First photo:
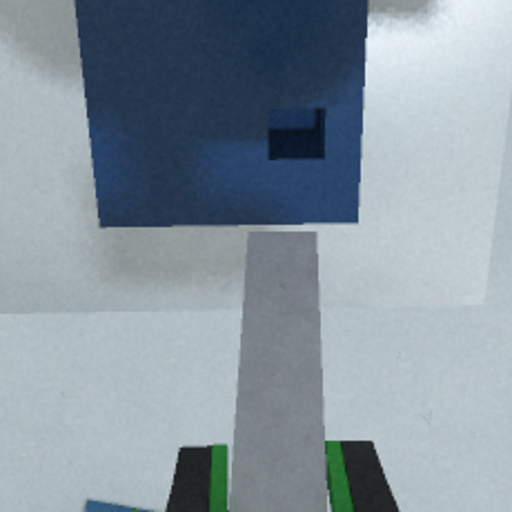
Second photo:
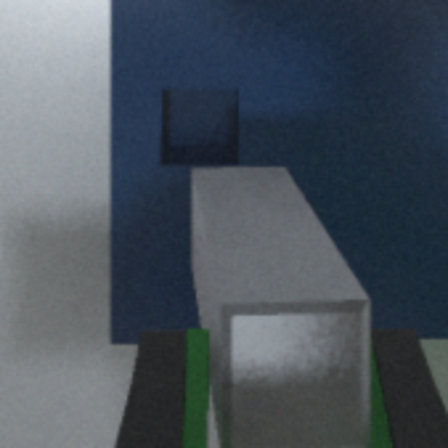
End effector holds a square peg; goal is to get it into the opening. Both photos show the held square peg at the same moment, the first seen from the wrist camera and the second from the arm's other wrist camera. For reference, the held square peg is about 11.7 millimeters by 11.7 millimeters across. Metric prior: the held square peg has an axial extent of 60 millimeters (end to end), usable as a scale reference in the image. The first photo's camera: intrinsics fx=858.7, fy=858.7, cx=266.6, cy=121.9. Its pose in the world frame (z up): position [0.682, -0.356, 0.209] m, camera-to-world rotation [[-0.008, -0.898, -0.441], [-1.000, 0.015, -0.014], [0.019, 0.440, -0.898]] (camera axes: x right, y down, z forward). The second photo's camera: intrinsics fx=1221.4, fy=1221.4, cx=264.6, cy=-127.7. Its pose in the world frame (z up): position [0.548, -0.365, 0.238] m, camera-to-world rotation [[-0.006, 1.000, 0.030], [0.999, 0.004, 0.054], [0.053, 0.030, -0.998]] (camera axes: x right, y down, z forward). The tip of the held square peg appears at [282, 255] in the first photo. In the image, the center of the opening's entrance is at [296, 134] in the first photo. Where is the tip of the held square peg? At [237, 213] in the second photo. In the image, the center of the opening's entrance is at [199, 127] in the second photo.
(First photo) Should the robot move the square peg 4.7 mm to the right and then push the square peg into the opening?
Not yet. Swing the square peg's rear end 3° to the right and 5° toward the viewer, pivoting on its tip. Then make that move, and push it straight in.
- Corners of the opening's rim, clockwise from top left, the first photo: [267, 108], [325, 108], [324, 158], [268, 159]
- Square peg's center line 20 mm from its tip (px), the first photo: [281, 339]
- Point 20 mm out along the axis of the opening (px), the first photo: [301, 179]
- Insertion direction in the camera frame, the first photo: [-0.02, -0.44, 0.90]
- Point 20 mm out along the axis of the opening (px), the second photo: [200, 159]
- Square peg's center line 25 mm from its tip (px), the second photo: [255, 264]
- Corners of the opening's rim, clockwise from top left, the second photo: [161, 89], [238, 88], [238, 165], [160, 166]
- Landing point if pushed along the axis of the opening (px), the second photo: [229, 126]
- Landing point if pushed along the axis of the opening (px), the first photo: [275, 135]
